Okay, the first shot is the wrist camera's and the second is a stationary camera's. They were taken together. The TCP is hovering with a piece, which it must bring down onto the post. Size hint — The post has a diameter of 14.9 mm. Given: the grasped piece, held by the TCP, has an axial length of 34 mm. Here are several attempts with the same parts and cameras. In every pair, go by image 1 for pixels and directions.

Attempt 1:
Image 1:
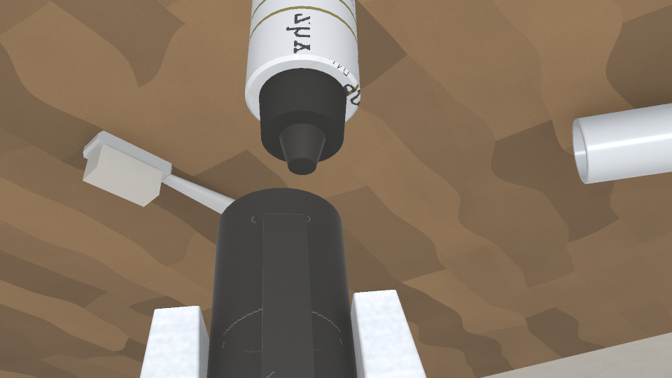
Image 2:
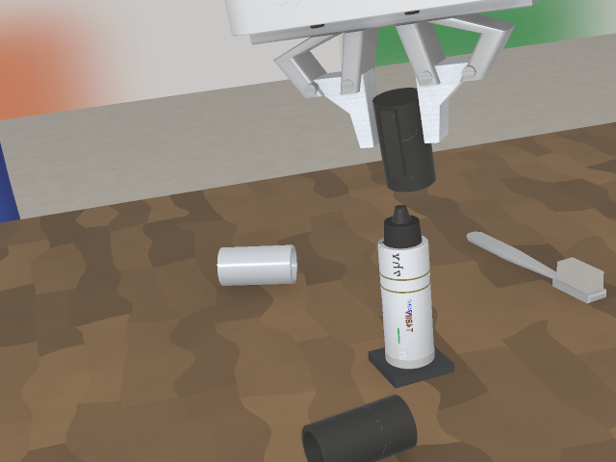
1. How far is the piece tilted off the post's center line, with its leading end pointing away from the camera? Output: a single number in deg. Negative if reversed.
8

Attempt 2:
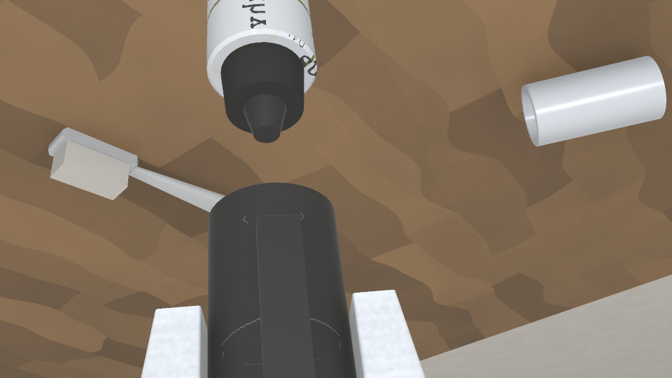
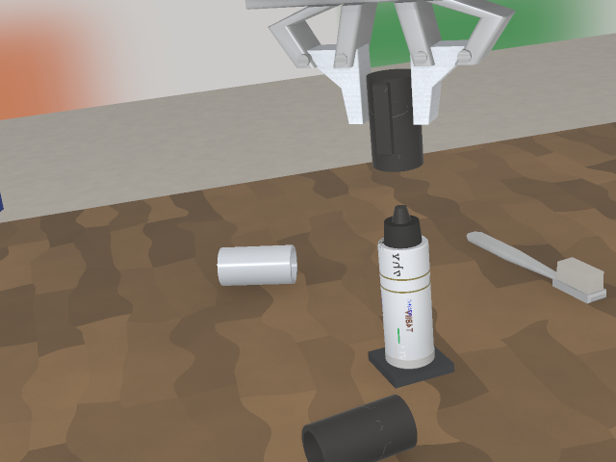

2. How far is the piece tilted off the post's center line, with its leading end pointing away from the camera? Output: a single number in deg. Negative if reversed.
0

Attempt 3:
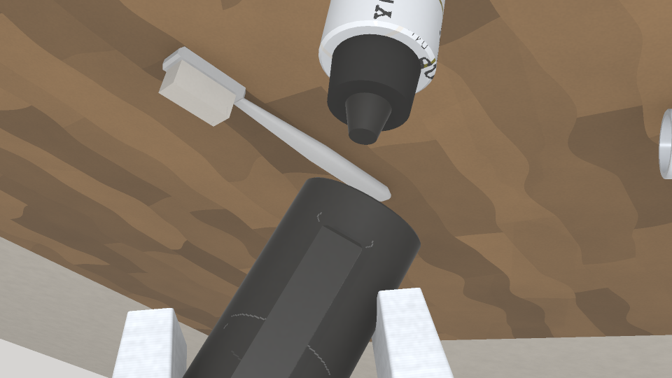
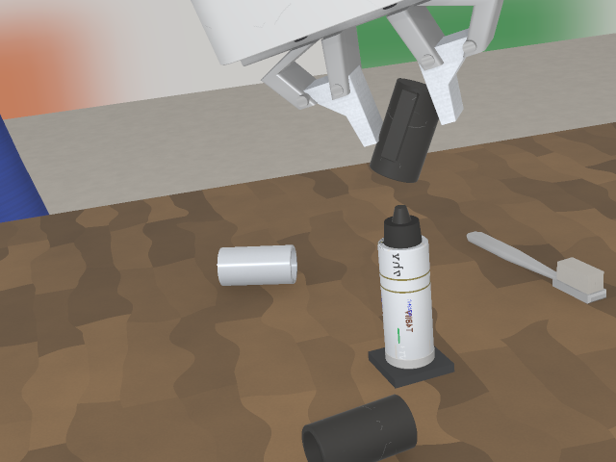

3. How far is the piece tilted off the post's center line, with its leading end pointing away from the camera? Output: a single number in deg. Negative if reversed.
-9
